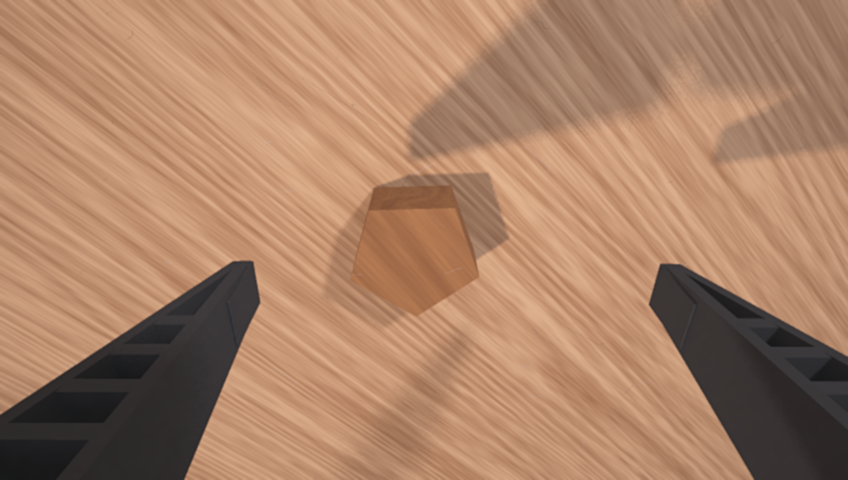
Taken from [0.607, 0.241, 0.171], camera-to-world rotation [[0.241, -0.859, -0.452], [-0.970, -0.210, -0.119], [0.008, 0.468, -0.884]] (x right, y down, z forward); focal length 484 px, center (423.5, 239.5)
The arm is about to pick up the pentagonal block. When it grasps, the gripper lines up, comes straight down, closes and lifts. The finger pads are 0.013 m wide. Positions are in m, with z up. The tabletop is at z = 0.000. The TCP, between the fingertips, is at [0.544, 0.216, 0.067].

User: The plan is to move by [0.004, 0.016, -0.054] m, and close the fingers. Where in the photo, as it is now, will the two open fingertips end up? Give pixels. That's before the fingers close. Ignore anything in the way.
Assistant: [257, 178] and [550, 180]

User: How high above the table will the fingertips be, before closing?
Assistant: 0.013 m

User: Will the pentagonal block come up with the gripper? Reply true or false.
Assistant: false

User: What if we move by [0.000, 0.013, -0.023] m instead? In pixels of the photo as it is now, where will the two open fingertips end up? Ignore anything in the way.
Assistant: [234, 230] and [579, 232]

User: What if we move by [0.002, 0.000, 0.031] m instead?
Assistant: [212, 359] and [722, 361]

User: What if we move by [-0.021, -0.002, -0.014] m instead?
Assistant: [269, 316] and [607, 318]

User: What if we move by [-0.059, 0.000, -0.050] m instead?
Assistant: [281, 334] and [534, 335]

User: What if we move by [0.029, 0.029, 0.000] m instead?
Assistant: [133, 149] and [592, 153]

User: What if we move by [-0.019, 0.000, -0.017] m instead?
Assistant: [268, 303] and [602, 305]

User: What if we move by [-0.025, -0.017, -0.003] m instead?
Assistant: [313, 361] and [664, 362]
